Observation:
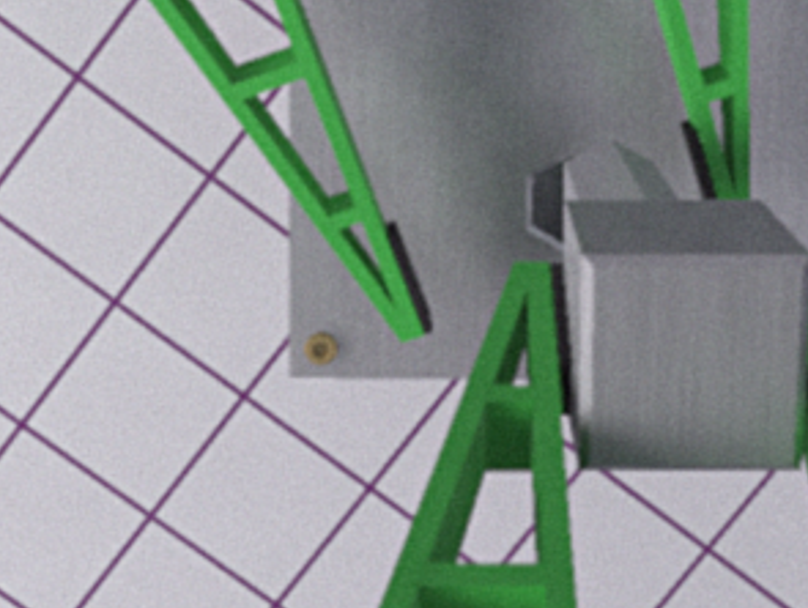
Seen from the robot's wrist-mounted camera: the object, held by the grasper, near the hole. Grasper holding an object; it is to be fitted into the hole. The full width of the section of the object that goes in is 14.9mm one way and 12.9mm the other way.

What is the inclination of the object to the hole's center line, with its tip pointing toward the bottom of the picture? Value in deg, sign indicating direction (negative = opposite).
-3

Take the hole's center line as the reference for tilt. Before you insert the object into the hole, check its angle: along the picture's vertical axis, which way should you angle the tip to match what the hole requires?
Down

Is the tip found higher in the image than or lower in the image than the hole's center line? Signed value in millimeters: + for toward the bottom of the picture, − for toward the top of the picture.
-7.8

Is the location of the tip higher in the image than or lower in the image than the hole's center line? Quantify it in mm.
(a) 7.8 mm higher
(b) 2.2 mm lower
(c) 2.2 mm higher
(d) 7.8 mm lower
a

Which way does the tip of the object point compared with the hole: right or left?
Right

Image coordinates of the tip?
(608, 187)

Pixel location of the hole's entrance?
(574, 202)

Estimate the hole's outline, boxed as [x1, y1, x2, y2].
[531, 157, 616, 248]

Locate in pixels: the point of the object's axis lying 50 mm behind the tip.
(646, 267)

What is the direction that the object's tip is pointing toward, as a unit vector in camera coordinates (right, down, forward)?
[0.00, -0.22, 0.98]

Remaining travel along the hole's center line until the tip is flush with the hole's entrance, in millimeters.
Hard to tell from nearly end-on: about 24 to 51 mm. A look from the side would settle it.

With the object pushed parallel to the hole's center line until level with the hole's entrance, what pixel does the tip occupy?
(582, 157)

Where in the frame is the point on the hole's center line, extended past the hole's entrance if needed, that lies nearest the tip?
(599, 239)

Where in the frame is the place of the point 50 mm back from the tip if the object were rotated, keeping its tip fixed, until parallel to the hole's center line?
(661, 247)
